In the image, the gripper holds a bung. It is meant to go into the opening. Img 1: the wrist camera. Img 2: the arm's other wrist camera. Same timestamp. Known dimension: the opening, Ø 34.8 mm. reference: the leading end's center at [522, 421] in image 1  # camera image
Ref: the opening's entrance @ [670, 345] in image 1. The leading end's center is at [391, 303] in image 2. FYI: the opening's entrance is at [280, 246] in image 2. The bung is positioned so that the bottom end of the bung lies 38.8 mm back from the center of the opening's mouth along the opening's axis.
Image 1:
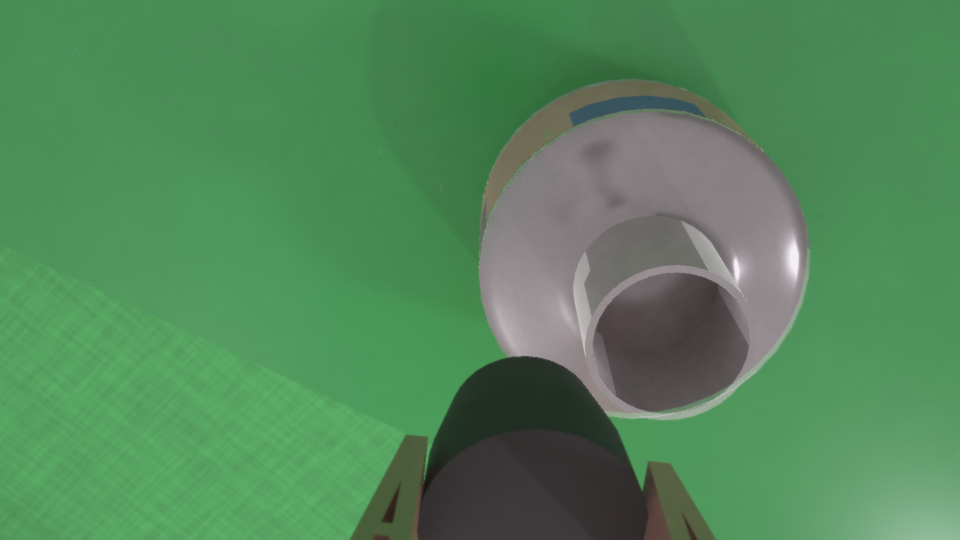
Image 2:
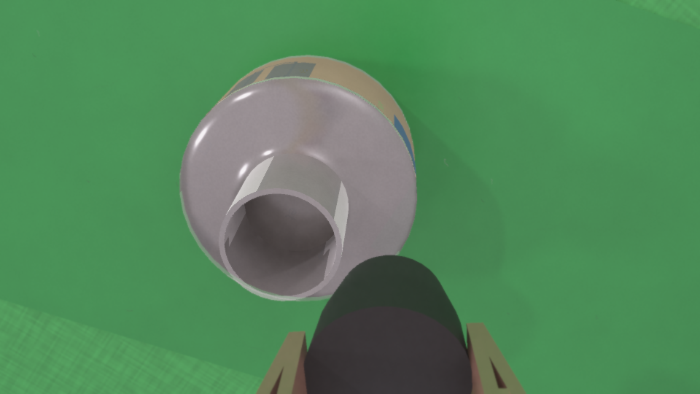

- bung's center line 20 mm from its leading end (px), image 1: [528, 483]
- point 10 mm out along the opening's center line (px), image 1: [678, 365]
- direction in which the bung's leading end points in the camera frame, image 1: [-0.01, -0.37, 0.93]
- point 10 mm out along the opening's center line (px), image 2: [275, 260]
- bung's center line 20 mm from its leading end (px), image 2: [388, 347]
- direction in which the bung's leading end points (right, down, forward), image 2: [0.08, -0.36, 0.93]
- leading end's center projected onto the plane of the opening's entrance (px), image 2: [391, 239]
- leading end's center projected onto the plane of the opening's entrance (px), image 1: [517, 332]

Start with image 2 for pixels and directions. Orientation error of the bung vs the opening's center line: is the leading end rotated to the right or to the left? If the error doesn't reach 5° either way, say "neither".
neither

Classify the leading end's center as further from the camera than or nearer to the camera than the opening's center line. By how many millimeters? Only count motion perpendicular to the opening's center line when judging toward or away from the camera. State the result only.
9 mm nearer

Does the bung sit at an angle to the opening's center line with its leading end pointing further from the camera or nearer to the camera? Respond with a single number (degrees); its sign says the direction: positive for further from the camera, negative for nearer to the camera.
-0.3

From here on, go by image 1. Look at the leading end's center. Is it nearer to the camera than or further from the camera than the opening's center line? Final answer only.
nearer

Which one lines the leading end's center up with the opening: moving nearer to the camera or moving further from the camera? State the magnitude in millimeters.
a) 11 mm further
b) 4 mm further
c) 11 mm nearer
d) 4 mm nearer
a
